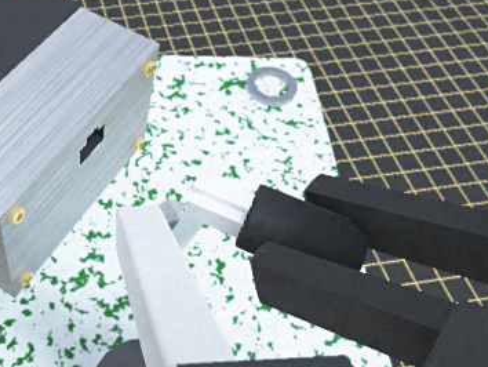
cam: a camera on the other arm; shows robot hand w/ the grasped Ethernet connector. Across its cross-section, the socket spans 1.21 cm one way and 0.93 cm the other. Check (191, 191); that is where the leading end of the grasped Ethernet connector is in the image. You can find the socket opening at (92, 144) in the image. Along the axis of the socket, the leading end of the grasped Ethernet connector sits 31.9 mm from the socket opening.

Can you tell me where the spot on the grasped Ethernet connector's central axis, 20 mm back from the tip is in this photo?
(266, 222)
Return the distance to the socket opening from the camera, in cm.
17.2 cm
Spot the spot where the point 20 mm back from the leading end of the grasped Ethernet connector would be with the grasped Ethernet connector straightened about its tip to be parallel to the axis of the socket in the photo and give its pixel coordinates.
(262, 230)
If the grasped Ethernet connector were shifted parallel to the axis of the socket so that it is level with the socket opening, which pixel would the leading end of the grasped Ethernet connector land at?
(92, 135)
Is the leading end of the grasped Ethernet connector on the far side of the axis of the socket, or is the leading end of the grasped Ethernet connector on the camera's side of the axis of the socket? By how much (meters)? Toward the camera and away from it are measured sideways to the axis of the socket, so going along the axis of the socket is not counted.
0.0037 m to the camera's side
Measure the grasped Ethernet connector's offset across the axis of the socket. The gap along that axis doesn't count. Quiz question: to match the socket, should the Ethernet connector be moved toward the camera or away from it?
Away from it
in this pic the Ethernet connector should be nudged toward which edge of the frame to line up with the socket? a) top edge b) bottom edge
b
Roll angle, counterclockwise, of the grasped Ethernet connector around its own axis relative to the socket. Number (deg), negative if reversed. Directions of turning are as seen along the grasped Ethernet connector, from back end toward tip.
-3
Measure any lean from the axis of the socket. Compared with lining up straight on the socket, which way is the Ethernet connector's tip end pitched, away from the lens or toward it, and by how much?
Toward the lens, 6°
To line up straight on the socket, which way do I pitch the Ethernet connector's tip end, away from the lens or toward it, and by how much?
Away from the lens, 6°
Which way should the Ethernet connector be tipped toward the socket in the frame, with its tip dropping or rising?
rising
